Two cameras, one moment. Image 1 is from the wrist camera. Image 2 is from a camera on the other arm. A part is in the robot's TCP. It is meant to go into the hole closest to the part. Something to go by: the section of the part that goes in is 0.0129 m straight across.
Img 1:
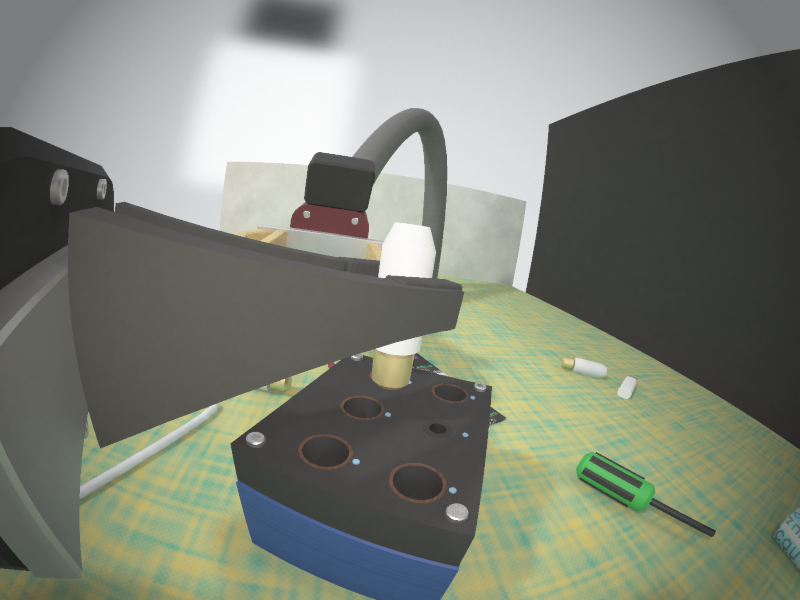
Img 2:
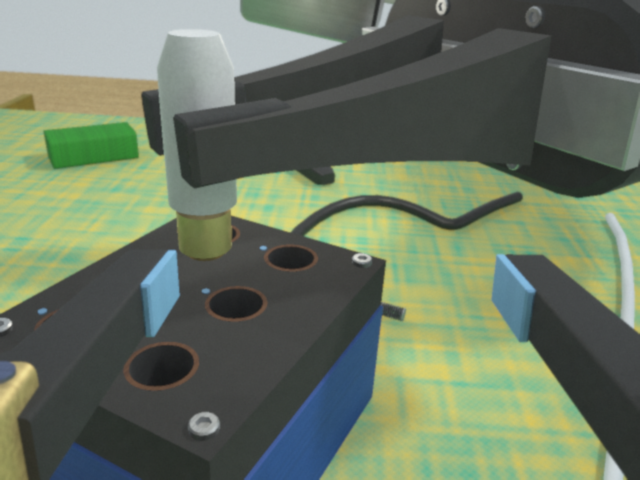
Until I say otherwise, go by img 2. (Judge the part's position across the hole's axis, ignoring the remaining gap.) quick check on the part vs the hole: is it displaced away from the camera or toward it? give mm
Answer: away from the camera, 5 mm
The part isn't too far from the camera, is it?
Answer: Yes, it is.
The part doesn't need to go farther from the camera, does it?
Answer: No, it doesn't.
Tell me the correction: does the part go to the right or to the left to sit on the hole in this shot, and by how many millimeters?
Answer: To the right, 7 millimeters
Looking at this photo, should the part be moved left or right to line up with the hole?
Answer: It should be moved right.
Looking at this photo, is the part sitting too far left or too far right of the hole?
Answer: It's sitting too far left.
